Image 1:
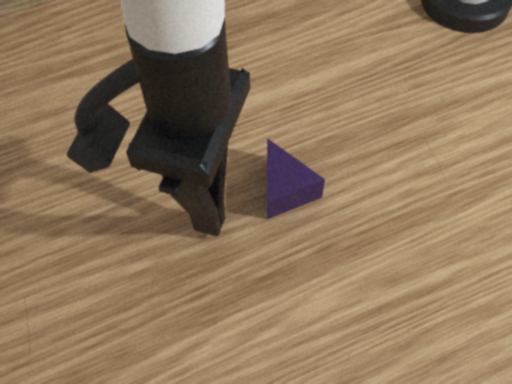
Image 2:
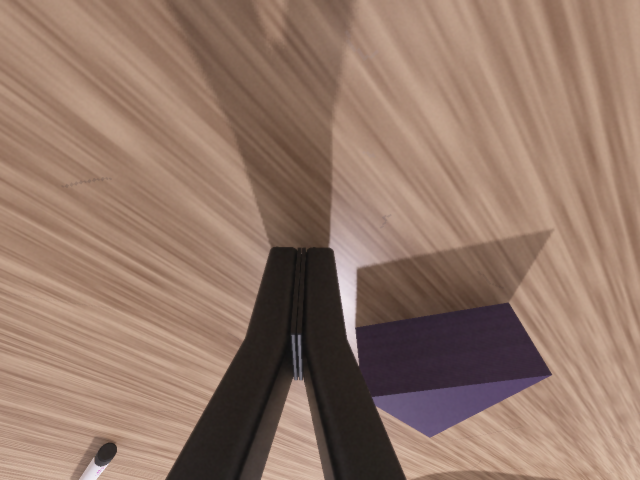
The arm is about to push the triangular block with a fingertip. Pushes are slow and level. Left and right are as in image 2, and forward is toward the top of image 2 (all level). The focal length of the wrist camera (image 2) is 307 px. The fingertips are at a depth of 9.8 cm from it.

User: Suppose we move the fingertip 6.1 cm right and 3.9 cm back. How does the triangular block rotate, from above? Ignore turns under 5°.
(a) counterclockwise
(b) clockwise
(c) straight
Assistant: b

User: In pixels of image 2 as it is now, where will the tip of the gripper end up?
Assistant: (458, 341)

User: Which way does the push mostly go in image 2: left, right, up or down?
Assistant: right

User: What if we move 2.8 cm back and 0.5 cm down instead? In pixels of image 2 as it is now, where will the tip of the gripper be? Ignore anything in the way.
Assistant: (305, 312)

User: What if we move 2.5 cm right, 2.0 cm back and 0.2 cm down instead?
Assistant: (373, 307)

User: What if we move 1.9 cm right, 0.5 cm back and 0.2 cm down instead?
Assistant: (358, 278)
